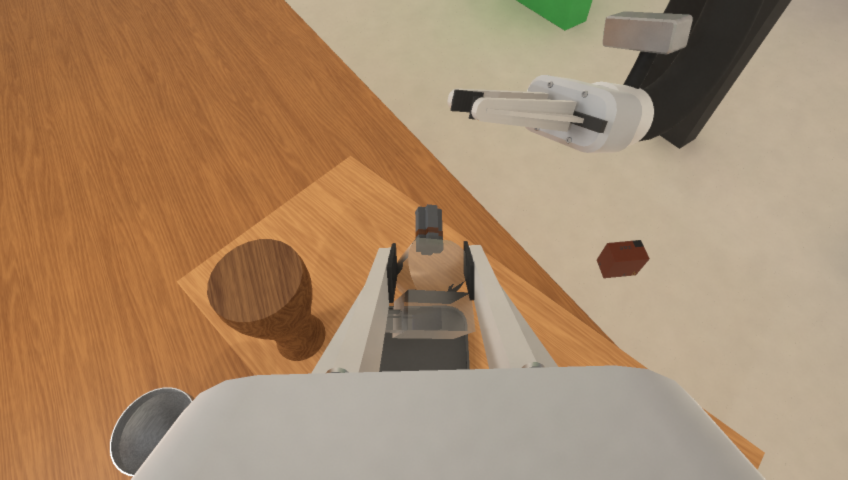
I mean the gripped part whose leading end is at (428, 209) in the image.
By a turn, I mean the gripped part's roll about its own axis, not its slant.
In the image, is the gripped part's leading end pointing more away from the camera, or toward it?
away
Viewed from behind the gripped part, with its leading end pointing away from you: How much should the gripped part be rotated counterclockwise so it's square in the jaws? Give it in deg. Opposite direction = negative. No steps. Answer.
19
